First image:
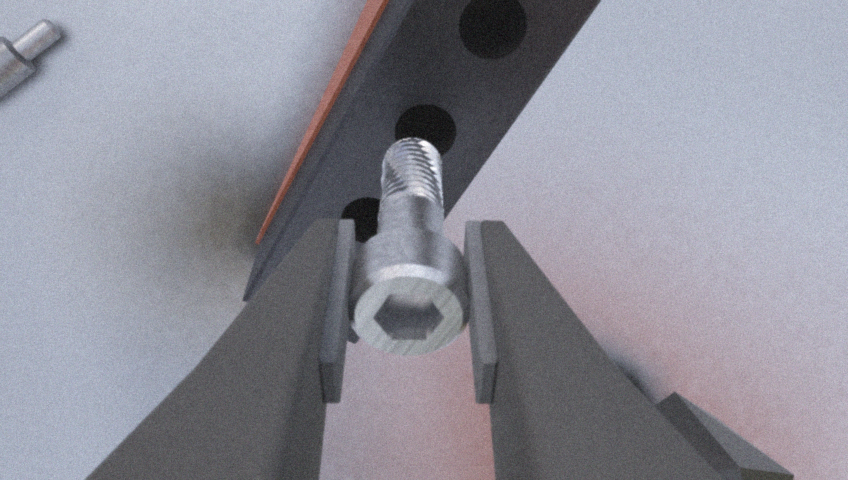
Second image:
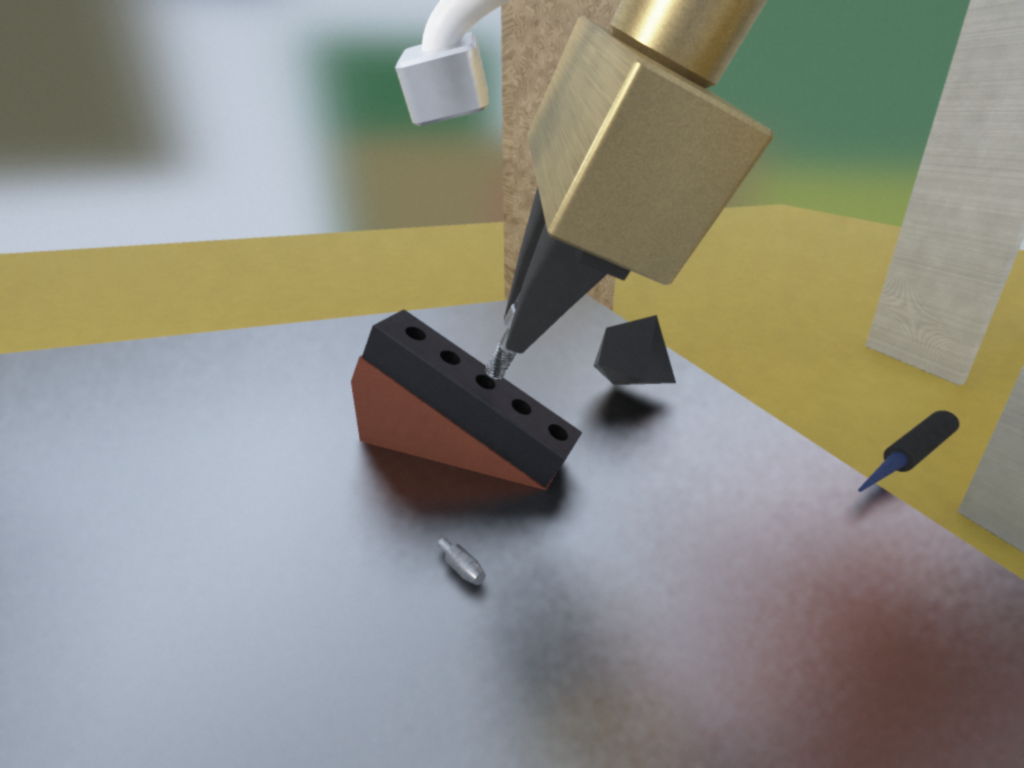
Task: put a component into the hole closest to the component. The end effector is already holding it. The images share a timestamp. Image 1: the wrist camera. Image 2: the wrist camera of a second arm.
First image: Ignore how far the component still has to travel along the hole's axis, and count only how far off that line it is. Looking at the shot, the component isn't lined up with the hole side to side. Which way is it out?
Left
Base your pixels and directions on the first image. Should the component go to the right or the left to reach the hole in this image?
The right
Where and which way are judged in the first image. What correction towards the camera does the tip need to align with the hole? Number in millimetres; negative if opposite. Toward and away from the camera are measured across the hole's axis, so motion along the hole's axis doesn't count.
1
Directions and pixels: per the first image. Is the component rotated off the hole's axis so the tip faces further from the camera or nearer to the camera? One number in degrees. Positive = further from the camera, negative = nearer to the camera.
0
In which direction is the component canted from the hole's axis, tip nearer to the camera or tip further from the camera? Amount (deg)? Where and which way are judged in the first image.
0°
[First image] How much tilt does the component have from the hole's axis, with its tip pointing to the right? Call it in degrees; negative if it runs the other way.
1
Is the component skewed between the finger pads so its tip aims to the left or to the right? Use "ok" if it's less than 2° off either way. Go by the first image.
ok
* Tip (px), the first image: [412, 162]
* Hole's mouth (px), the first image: [425, 132]
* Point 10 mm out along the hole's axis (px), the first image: [426, 156]
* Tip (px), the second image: [494, 373]
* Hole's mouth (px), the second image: [485, 381]
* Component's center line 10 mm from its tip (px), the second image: [500, 360]
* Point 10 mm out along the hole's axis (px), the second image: [491, 369]
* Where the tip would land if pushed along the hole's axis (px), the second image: [487, 385]
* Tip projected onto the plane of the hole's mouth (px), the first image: [412, 138]
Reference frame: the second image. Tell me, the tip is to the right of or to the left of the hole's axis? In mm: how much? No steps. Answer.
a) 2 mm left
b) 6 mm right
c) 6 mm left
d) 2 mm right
d
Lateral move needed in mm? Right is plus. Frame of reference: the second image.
-2 mm
